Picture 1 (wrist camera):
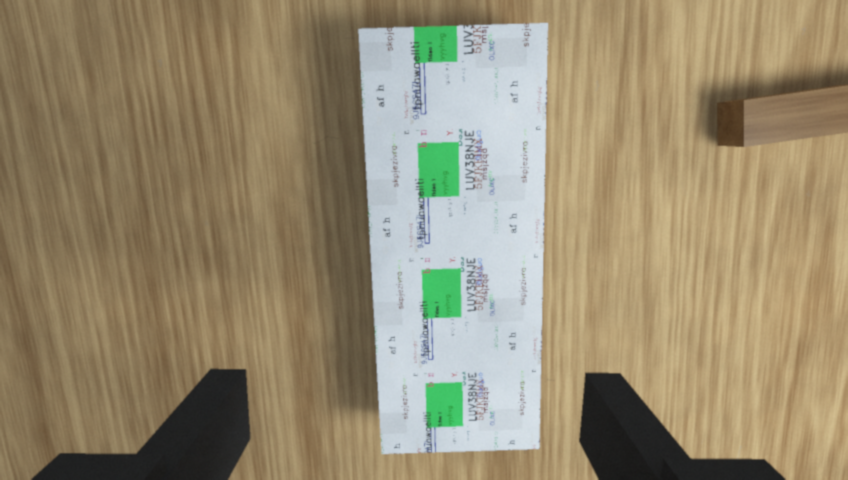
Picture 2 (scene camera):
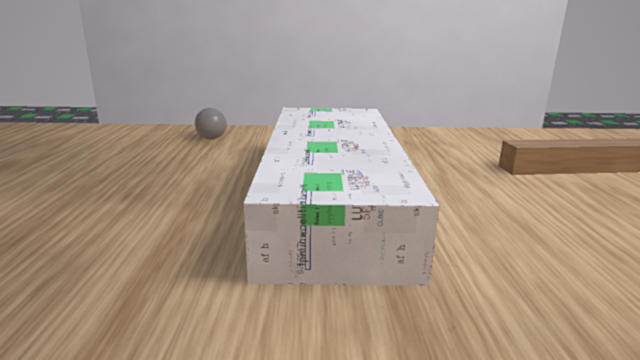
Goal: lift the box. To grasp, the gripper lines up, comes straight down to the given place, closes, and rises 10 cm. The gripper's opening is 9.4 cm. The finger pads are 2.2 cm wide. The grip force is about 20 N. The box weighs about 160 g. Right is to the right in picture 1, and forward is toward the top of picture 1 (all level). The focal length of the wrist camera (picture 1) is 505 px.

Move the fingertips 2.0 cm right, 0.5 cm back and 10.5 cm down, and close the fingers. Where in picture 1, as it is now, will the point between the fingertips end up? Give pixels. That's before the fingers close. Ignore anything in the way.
(457, 299)

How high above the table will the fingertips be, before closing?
3.3 cm

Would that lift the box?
Yes.
